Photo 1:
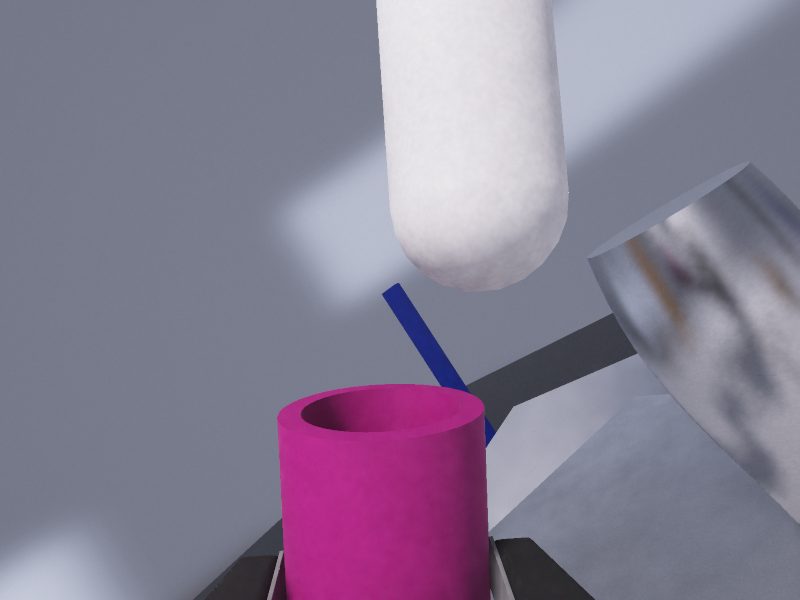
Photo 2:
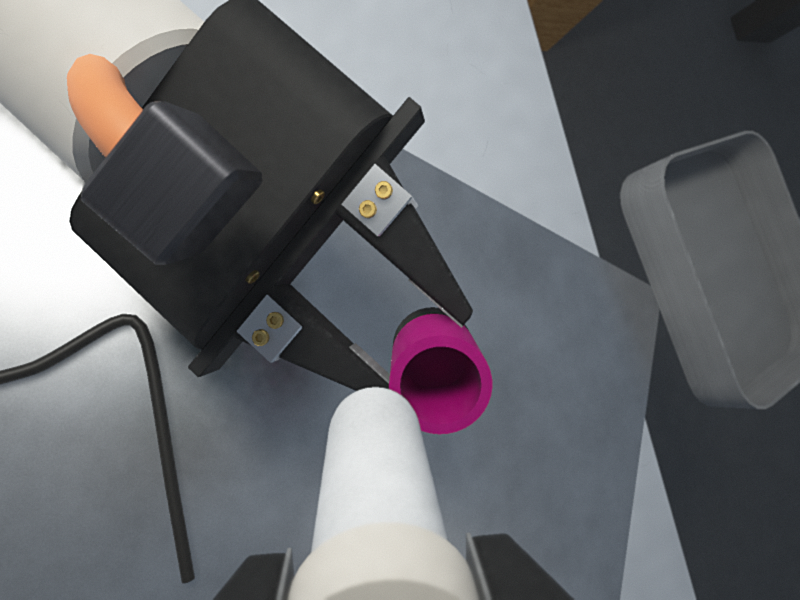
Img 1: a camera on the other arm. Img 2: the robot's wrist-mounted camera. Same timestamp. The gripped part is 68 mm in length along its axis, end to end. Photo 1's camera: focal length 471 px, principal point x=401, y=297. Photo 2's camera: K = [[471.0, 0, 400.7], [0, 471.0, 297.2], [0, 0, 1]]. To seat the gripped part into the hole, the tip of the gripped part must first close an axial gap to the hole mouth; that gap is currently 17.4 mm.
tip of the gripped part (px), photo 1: x=483, y=290
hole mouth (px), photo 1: x=381, y=406
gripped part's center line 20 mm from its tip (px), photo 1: x=471, y=132
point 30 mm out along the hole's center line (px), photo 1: x=373, y=207
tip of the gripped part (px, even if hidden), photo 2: x=373, y=413
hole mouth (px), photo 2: x=440, y=385
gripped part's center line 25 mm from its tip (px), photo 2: x=376, y=467
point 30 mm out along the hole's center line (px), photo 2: x=450, y=430
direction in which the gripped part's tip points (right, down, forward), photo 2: [-0.08, -0.21, 0.97]
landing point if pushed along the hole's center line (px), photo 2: x=377, y=389
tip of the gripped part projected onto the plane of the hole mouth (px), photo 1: x=488, y=429
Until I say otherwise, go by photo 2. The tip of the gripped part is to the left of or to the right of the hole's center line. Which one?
left
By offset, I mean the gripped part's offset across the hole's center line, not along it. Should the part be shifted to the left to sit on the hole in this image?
No
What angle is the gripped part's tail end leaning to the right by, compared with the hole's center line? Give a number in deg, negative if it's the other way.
5
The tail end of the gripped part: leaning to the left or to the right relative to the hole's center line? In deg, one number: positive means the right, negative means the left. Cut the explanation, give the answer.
5
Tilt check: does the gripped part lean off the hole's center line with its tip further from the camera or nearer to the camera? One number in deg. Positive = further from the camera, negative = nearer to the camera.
-3
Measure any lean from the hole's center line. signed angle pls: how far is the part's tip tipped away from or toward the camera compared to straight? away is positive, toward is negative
-3°
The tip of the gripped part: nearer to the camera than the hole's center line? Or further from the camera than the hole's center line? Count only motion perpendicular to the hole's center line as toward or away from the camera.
further
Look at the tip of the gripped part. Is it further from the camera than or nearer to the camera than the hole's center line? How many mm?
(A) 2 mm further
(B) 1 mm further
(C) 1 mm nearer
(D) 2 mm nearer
B
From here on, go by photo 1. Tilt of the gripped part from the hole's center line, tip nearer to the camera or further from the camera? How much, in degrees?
5 deg nearer
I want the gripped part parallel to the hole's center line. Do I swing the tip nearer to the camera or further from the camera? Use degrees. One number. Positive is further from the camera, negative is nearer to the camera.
5
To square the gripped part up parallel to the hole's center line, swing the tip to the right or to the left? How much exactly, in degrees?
2 deg left
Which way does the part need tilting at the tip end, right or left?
Left
